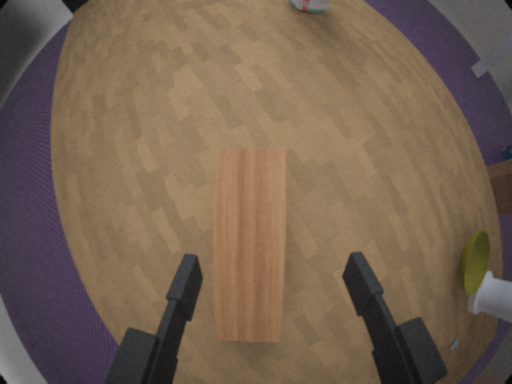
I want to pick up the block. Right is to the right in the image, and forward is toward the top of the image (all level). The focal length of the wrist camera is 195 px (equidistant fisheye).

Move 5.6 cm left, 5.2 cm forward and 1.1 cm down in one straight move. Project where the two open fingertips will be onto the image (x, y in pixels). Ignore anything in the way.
[138, 189] and [261, 189]

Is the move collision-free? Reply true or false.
true
